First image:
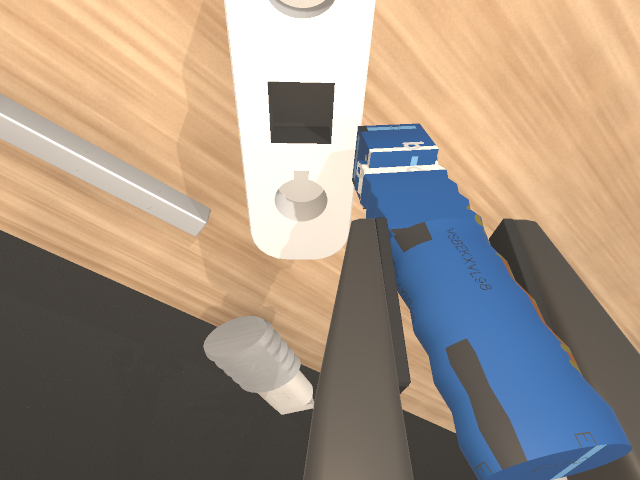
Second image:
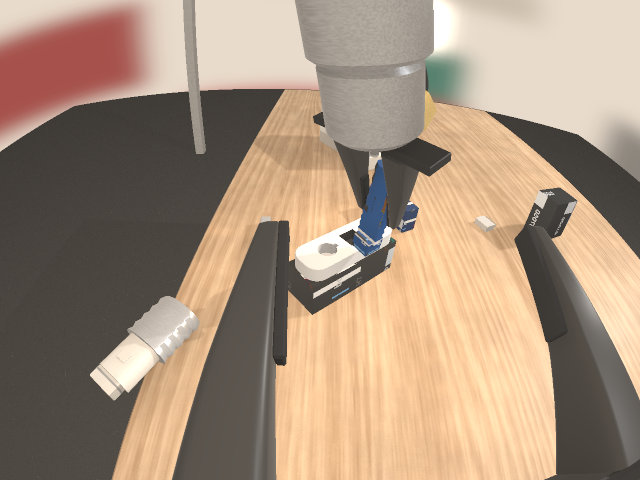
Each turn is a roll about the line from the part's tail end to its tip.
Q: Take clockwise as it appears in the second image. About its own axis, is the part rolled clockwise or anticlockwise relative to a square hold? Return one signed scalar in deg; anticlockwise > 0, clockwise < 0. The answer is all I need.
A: 0.0
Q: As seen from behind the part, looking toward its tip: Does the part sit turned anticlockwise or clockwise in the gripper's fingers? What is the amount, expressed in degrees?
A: 0.0 degrees
